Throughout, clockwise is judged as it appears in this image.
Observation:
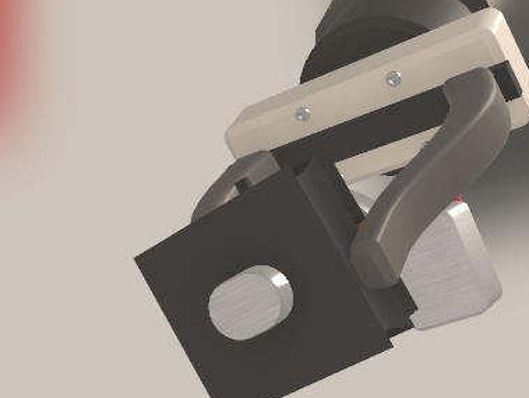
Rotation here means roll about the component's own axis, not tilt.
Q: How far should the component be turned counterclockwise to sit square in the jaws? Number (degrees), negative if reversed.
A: -10.2
